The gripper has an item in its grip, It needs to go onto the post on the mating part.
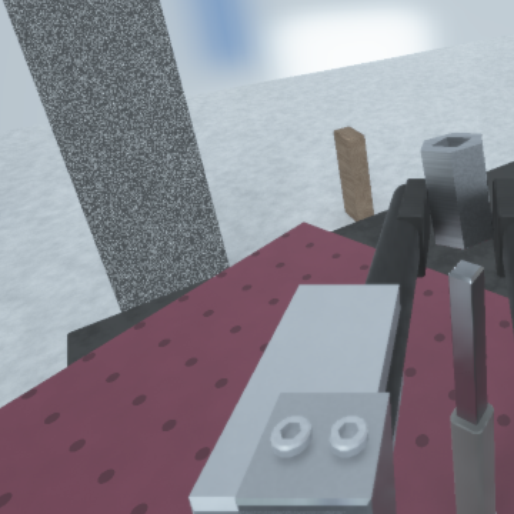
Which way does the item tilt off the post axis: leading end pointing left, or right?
right
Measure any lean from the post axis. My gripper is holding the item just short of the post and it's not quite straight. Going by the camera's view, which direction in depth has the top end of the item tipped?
Away from the camera
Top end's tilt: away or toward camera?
away
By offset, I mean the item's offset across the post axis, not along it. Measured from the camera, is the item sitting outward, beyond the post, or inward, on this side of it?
Outward
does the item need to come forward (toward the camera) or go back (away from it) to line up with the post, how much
forward, 4.2 mm
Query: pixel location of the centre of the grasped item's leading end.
(465, 233)
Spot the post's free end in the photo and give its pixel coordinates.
(466, 269)
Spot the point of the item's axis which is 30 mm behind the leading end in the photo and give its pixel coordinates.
(453, 151)
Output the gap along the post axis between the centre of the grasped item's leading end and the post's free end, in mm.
11.5 mm
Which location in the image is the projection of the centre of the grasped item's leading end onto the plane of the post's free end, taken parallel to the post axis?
(466, 261)
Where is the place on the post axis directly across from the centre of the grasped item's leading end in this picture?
(465, 240)
